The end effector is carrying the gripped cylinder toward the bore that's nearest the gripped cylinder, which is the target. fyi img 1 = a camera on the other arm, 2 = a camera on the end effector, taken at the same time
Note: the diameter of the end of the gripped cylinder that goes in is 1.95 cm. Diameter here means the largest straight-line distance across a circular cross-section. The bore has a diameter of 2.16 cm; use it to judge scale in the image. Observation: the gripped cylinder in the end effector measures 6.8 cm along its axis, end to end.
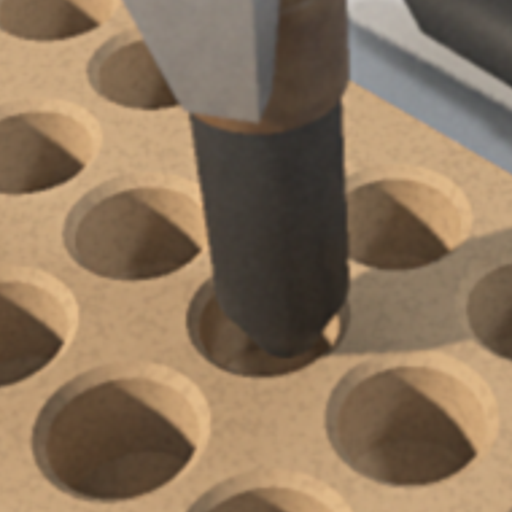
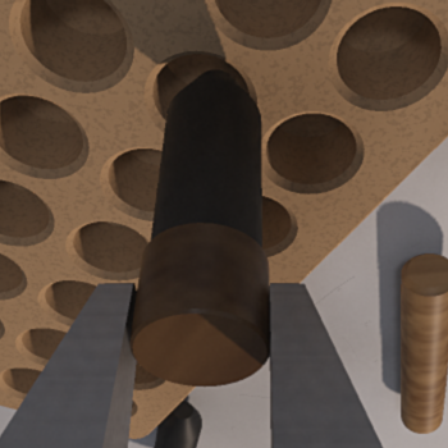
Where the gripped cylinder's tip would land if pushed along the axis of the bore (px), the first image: (287, 336)
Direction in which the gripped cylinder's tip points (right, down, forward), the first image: [-0.02, 0.67, 0.74]
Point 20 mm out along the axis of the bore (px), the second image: (193, 162)
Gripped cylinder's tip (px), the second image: (216, 87)
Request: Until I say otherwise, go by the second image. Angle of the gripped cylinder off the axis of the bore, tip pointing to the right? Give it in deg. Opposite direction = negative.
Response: -1
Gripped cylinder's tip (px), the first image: (287, 335)
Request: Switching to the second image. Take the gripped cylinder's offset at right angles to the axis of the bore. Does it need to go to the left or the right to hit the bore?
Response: left
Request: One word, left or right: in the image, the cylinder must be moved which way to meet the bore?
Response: left
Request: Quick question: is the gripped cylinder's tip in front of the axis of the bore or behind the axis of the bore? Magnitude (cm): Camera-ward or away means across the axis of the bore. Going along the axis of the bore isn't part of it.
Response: In front, 0.45 cm
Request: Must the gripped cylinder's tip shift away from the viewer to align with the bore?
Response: Yes
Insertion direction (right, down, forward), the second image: [0.03, -0.80, 0.60]
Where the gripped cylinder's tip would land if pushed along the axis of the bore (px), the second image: (216, 86)
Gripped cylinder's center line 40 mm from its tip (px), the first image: (269, 138)
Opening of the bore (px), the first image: (268, 314)
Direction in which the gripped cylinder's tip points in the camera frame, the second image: [0.00, -0.80, 0.60]
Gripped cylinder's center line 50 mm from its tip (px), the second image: (205, 263)
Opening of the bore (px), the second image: (200, 102)
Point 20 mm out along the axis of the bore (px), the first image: (259, 221)
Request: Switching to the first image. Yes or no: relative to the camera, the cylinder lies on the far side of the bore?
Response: No
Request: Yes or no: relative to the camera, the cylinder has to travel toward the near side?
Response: No
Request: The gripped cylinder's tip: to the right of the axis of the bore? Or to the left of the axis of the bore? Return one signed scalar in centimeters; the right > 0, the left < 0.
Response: +0.26
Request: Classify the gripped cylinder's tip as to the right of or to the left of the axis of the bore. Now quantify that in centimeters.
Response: Right, 0.26 cm
